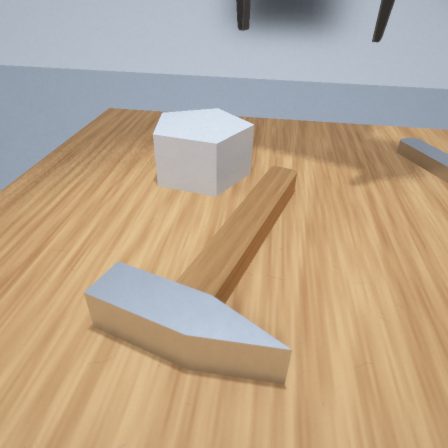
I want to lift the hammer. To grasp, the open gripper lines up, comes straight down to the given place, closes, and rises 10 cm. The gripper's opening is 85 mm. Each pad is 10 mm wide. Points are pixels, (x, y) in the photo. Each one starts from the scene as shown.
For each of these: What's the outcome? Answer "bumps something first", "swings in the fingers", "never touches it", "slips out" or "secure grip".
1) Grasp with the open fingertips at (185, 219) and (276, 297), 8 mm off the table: swings in the fingers
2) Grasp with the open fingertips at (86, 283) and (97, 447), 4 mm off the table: slips out
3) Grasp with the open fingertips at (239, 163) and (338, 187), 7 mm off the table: bumps something first
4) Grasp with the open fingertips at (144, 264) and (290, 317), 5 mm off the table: secure grip
